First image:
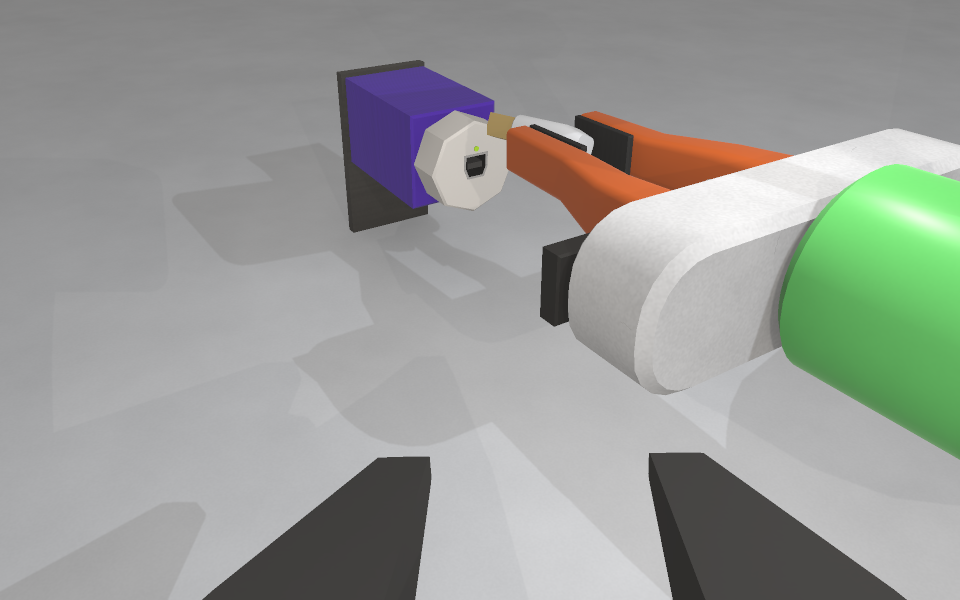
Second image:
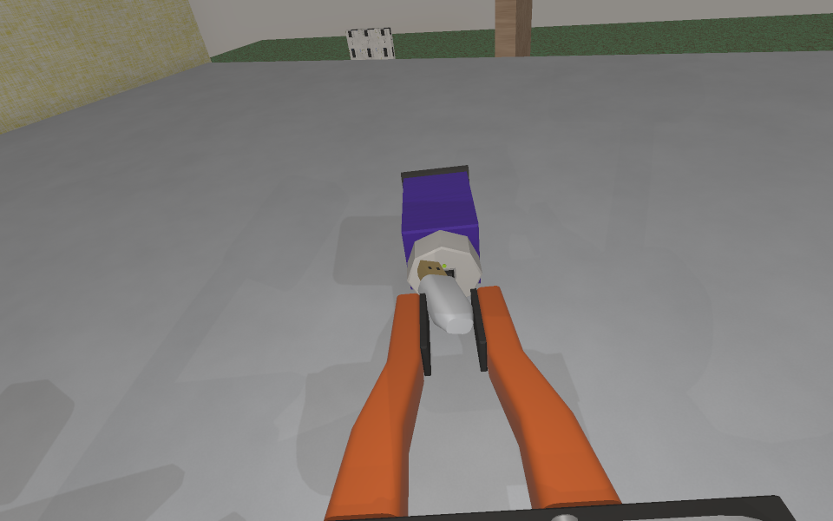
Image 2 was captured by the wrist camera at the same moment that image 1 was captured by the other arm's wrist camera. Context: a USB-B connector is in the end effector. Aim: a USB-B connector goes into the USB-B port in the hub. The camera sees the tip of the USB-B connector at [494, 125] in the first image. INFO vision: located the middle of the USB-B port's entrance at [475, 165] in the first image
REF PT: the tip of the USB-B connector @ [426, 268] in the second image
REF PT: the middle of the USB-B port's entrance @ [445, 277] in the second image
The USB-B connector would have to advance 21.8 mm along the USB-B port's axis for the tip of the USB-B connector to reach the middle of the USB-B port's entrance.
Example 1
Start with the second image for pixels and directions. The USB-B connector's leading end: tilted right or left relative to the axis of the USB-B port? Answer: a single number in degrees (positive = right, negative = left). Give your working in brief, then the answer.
Leading end at [426, 268]
30 mm back along its center line: [453, 315]
If it were straight, that would be at [428, 323]
The difference has a component of 24.9 px right
At about 2.95 px/mm, that's 24.9 / 2.95 = 8.4 mm
Its rear end leans asin(8.4 / 30) = 16° that way, so its leading end points left
Final answer: -16
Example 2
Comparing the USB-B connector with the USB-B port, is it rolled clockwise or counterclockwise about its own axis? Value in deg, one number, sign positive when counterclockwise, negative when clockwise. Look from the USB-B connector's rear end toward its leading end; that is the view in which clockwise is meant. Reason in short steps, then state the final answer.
Across its leading end, its midline runs from [417, 267] to [435, 269]
Matched to the USB-B port, that would run from [417, 271] to [436, 265]
So it's rolled about 24° clockwise
Final answer: -24
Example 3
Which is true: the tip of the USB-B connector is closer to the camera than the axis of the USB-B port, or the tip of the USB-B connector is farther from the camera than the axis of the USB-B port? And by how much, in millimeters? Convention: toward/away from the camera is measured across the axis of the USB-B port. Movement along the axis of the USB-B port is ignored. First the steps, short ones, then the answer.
The second image: leading end at [426, 268], USB-B port at [445, 277]
The first image: leading end at [494, 125], USB-B port at [475, 165]
Let g be the gap along the axis, d the offset away from the second image's camera, and s the offset to the right in the second image
s ≈ -7.7 mm
In the second image it looks -4.0 mm out along the axis: 0.64 g + 0.77 d + 0.02 s = -4.0
In the first image it looks -14.4 mm across the axis (down is positive): 0.82 d - 0.57 s = -14.4
Solving: g = 21.6 mm, d = -22.9 mm
Final answer: 22.9 mm closer
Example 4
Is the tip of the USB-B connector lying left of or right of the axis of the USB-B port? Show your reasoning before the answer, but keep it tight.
Leading end at [426, 268], USB-B port at [445, 277]
Gap along the axis ≈ 21.8 mm
Pushed straight in, it lands at [425, 237]
Its miss has a component of 17.0 px left
Scale that way ≈ 2.21 px/mm
Offset = 17.0 / 2.21 = 7.7 mm
Final answer: left
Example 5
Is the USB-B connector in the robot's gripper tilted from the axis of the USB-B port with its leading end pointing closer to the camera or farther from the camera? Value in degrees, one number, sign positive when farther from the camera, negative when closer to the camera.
4
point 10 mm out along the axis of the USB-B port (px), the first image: [490, 174]
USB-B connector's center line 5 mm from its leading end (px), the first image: [506, 128]
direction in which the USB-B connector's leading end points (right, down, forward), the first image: [-0.75, -0.31, 0.58]
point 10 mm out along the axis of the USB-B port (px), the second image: [446, 291]
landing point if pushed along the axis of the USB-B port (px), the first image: [460, 107]
